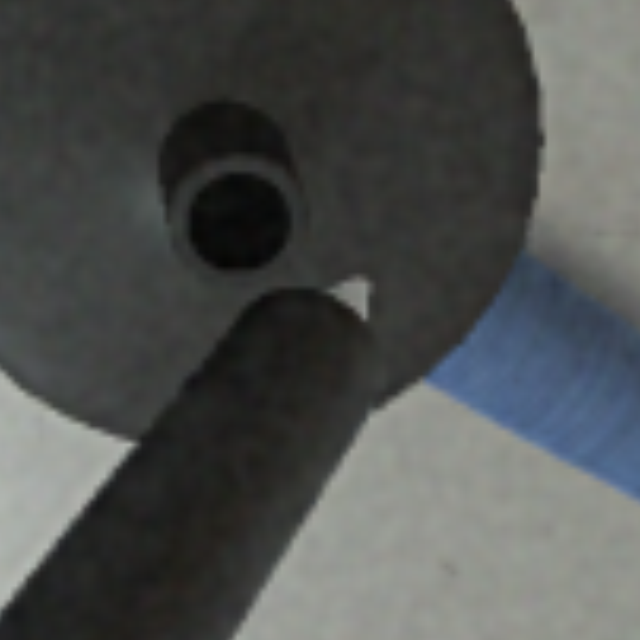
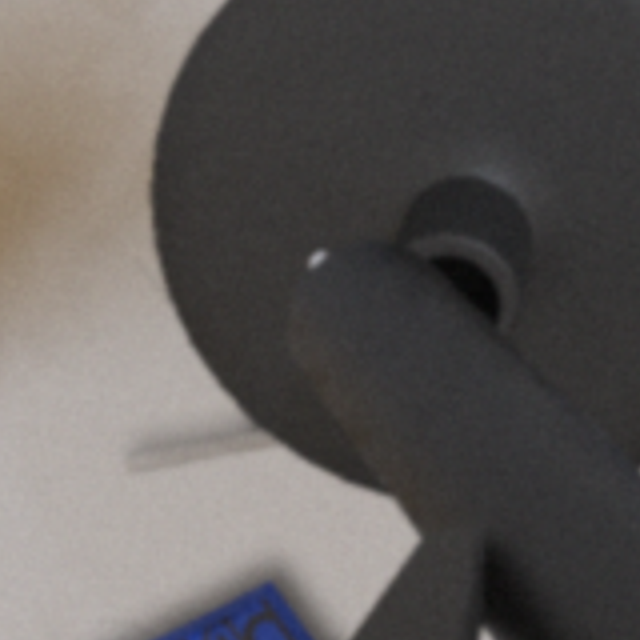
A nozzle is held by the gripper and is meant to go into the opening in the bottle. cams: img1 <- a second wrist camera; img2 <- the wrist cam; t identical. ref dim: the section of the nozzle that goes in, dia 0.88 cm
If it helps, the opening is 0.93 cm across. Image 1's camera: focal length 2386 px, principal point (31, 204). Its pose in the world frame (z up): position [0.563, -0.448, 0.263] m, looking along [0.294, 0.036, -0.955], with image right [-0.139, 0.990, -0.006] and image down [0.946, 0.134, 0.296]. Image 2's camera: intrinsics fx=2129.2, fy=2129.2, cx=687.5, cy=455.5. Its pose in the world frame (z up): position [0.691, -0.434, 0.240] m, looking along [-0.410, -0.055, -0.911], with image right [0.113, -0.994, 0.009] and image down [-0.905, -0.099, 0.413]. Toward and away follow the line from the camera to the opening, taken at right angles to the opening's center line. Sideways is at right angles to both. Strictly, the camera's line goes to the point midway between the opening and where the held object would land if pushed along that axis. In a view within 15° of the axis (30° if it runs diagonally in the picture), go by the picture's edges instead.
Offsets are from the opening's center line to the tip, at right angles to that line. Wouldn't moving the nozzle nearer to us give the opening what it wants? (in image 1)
Yes

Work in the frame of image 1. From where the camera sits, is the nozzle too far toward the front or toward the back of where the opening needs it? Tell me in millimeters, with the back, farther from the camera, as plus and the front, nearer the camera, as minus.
+8 mm

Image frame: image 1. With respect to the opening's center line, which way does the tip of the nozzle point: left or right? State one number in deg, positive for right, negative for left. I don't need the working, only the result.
21

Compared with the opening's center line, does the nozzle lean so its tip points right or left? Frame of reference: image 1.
Right

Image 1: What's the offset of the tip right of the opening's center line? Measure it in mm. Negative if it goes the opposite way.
8

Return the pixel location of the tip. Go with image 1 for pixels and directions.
(359, 286)

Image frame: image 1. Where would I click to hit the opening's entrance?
(238, 222)

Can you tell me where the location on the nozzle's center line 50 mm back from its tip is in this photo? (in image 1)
(180, 540)

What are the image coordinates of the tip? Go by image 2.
(321, 262)

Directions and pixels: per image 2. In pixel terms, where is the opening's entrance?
(449, 304)

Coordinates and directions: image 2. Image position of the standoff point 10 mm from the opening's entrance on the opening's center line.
(438, 345)

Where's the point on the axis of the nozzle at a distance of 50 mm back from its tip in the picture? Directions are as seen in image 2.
(487, 458)

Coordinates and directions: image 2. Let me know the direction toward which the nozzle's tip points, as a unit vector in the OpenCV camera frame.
[-0.37, -0.34, 0.87]

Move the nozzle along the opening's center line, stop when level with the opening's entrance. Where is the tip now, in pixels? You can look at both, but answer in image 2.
(325, 253)

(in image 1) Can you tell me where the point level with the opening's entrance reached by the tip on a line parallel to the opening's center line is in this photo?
(355, 277)
